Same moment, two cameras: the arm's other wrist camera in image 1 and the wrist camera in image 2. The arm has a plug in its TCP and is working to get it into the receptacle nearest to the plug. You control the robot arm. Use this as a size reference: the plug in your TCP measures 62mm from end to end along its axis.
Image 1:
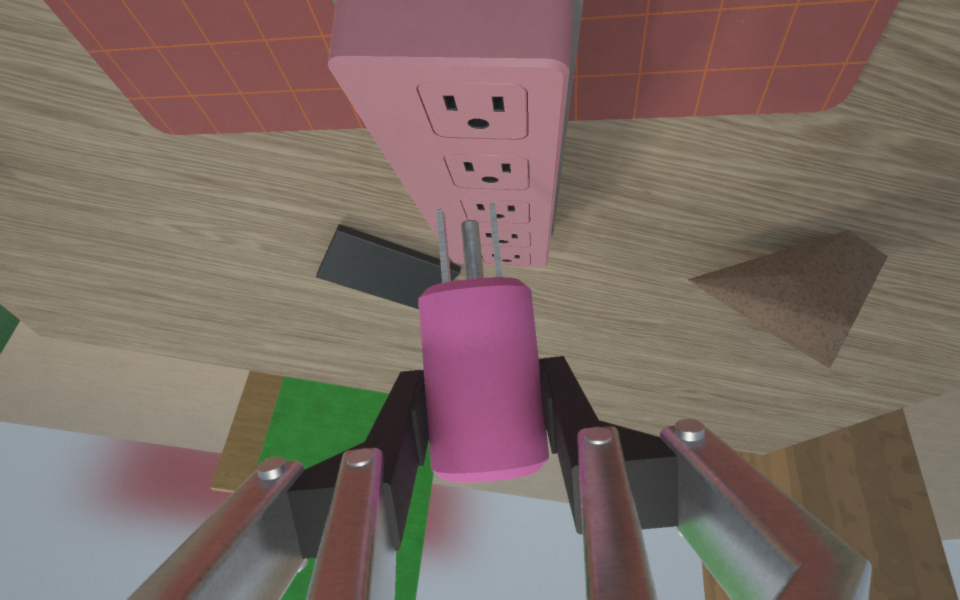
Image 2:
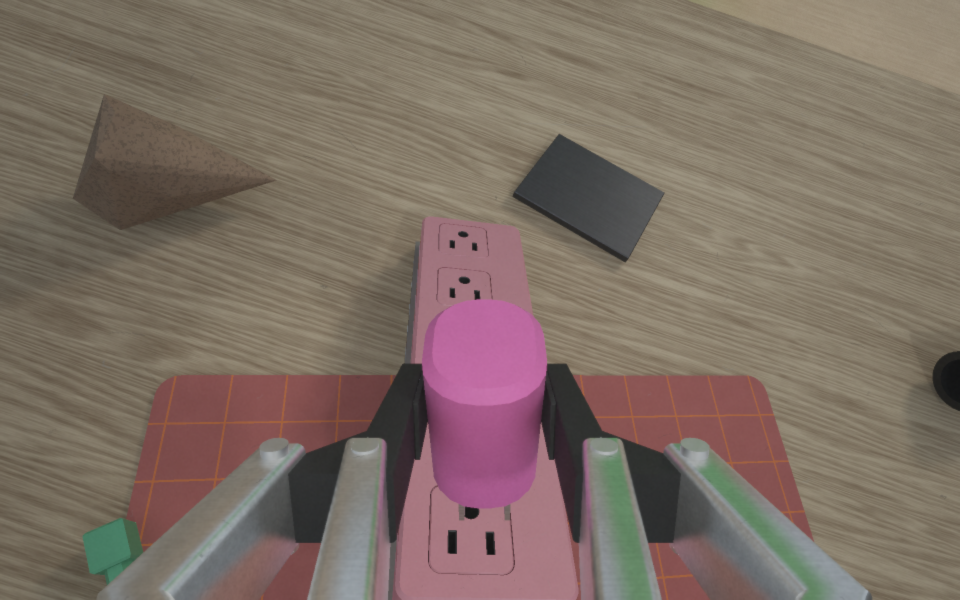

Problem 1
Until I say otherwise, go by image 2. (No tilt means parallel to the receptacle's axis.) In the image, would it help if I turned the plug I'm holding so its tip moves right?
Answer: No
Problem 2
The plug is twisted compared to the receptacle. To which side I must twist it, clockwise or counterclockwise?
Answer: Counterclockwise
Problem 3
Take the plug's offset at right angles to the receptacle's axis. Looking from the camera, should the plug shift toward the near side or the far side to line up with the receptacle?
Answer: Far side
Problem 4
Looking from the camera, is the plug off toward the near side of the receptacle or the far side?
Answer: Near side
